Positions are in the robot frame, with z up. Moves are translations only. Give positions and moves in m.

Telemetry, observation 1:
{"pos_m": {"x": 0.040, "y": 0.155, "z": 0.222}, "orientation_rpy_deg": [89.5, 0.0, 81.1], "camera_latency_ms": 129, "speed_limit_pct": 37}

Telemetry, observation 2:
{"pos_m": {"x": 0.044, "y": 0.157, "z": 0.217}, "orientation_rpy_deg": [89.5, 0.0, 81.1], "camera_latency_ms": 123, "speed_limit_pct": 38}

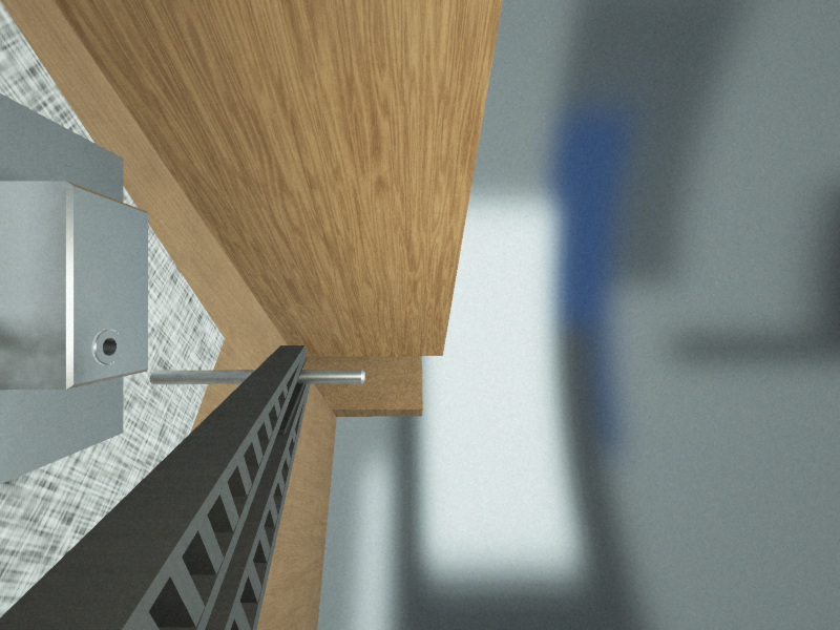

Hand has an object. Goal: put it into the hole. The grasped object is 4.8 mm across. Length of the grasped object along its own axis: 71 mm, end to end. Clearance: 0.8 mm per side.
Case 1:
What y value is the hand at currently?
0.157
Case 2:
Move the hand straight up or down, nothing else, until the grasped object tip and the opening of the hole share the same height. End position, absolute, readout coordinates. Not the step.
{"x": 0.044, "y": 0.157, "z": 0.196}
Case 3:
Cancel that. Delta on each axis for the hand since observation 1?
{"x": 0.004, "y": 0.002, "z": -0.005}
